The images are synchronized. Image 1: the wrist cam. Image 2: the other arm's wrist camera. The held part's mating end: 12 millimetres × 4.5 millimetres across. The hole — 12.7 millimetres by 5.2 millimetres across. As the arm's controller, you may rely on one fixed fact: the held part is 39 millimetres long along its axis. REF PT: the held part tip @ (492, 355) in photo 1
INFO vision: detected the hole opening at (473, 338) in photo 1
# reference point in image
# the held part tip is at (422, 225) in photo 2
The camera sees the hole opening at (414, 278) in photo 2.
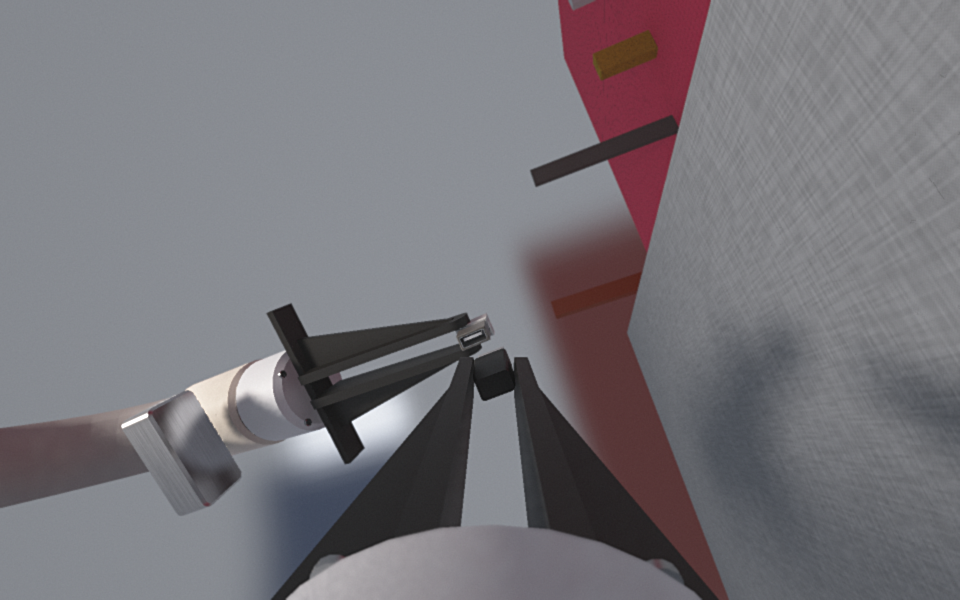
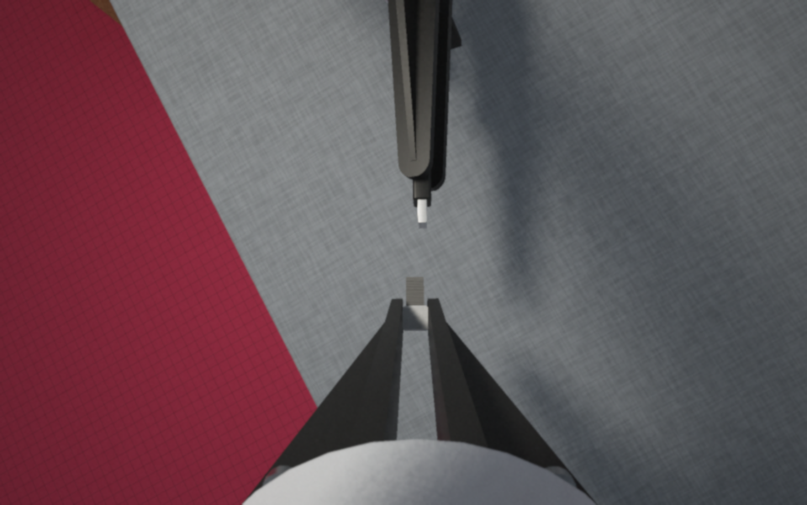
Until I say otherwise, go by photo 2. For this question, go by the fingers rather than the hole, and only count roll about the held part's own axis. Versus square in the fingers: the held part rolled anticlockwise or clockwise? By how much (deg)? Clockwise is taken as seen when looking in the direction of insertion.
anticlockwise, 21°
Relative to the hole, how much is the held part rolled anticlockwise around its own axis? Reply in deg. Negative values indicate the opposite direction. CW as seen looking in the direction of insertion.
-2
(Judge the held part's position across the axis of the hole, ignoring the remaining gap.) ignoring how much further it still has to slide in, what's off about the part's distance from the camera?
it's too far
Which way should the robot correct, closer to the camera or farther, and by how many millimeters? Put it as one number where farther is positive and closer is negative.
-8.7 mm
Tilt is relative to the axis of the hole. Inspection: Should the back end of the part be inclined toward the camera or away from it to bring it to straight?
The back end should be inclined 2° toward the camera.
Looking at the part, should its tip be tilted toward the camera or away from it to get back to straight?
away
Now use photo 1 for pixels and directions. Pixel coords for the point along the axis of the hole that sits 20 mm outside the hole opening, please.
(471, 349)
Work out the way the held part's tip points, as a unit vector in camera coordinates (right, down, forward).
[0.00, -0.15, 0.99]
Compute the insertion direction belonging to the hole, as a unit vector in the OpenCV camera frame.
[0.03, -0.17, 0.99]
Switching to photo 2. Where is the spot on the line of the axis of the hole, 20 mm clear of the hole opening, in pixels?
(414, 236)
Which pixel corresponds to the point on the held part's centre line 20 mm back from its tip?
(422, 188)
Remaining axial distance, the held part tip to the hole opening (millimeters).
27.5 mm
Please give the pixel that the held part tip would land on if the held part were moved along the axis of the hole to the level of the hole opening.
(423, 279)
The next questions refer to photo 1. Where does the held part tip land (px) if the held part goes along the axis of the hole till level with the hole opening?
(492, 339)
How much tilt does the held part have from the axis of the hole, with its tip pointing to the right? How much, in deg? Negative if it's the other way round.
-2
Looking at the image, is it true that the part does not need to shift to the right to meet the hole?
Yes
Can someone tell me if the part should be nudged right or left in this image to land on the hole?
It should be nudged left.
